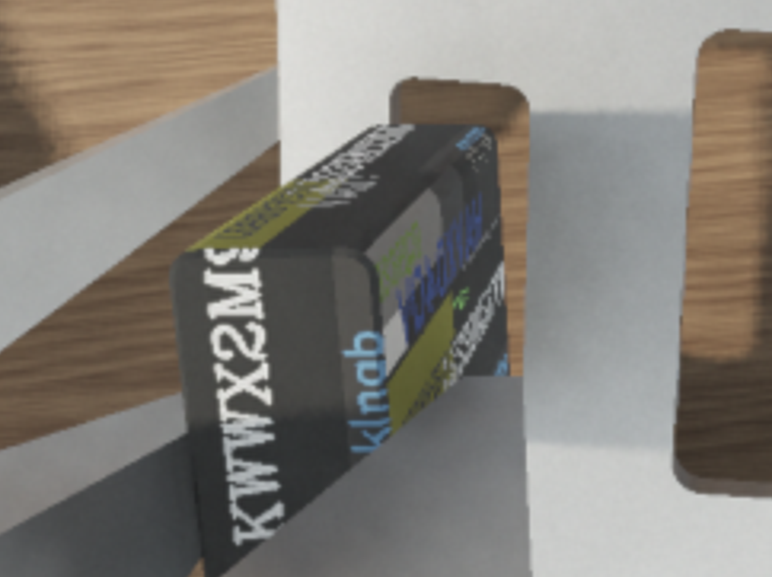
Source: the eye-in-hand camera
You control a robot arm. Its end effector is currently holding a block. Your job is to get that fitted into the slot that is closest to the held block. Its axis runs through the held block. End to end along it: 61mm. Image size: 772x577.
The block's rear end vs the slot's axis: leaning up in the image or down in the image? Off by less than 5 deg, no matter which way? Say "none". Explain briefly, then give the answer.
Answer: Leading end at (440, 299)
50 mm back along its center line: (330, 456)
If it were straight, that would be at (307, 468)
The difference has a component of 12.2 px up in the image
At about 9.94 px/mm, that's 12.2 / 9.94 = 1.2 mm
Its rear end leans asin(1.2 / 50) = 1° that way, so its leading end points down in the image
So: none
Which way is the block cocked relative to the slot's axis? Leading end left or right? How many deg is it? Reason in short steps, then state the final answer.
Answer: Leading end at (440, 299)
50 mm back along its center line: (330, 456)
If it were straight, that would be at (307, 468)
The difference has a component of 24.1 px right
At about 10.78 px/mm, that's 24.1 / 10.78 = 2.2 mm
Its rear end leans asin(2.2 / 50) = 3° that way, so its leading end points left
So: left, 3 deg
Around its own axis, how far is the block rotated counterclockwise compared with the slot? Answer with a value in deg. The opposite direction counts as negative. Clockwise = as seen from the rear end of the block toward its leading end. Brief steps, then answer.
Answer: Across its leading end, its midline runs from (378, 299) to (502, 298)
Matched to the slot, that would run from (378, 295) to (502, 302)
So it's rolled about 4° counterclockwise
So: 4
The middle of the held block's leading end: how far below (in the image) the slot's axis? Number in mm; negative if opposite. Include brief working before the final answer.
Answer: Leading end at (440, 299), slot at (458, 253)
Gap along the axis ≈ 9.2 mm
Pushed straight in, it lands at (457, 277)
Its miss has a component of 24.0 px down in the image
Scale that way ≈ 7.16 px/mm
Offset = 24.0 / 7.16 = 3.4 mm
So: 3.4
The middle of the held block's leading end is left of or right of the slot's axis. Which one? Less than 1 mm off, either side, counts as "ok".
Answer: ok
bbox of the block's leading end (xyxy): [364, 127, 510, 460]
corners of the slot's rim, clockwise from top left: (389, 75), (530, 86), (522, 420), (390, 410)
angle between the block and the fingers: 3 deg
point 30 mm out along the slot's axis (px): (395, 329)
